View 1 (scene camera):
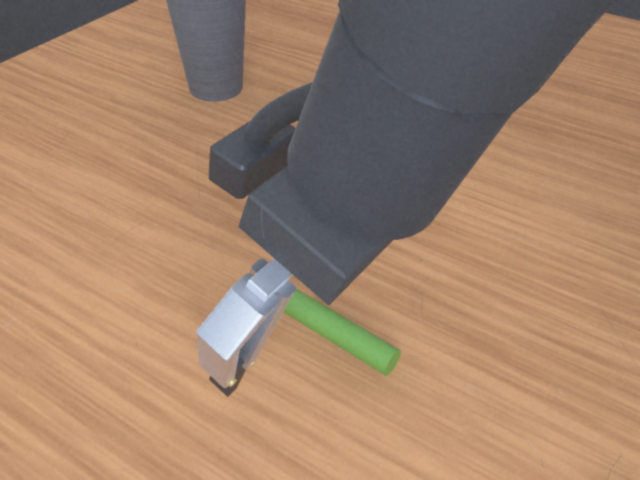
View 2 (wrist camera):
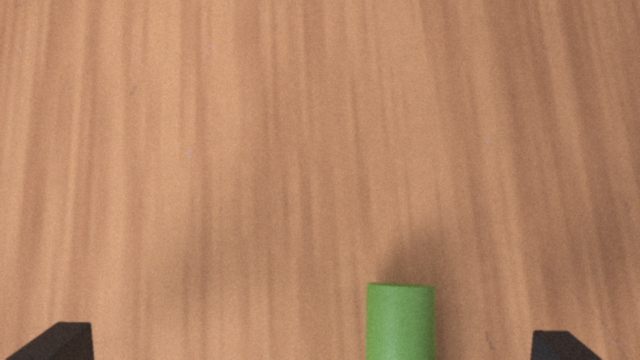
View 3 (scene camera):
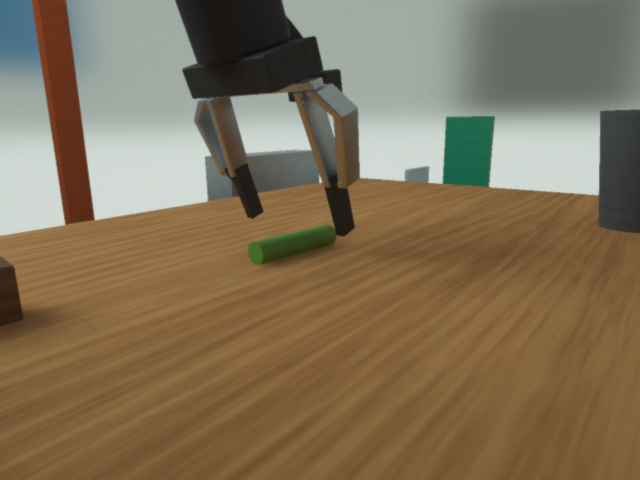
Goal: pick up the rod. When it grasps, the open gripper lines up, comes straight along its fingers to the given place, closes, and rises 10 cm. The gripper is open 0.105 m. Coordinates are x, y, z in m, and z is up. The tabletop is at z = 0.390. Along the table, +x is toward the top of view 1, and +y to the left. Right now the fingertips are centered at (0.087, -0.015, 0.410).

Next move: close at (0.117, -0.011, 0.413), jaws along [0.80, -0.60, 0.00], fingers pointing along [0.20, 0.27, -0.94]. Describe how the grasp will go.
The fingers miss it, and close on air.
